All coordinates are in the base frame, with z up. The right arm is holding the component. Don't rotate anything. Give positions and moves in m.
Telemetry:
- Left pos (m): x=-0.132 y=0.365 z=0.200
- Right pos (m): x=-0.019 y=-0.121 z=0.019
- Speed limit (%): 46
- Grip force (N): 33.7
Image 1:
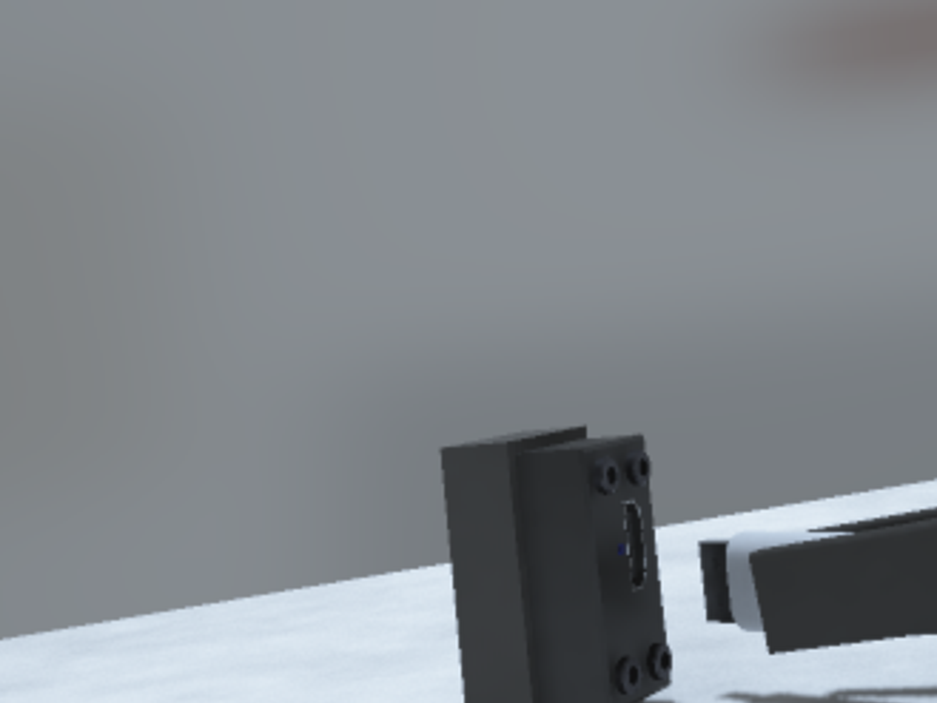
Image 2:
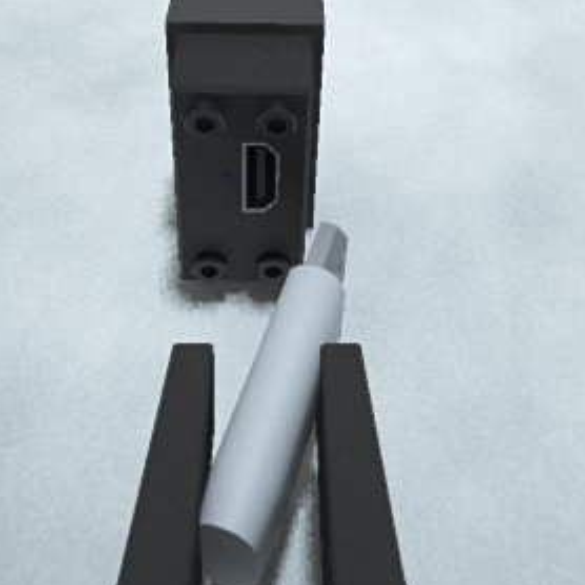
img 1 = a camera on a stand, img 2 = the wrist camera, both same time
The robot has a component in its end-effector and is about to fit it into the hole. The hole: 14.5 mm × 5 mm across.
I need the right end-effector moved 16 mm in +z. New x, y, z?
x=-0.019 y=-0.121 z=0.035
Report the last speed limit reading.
46%
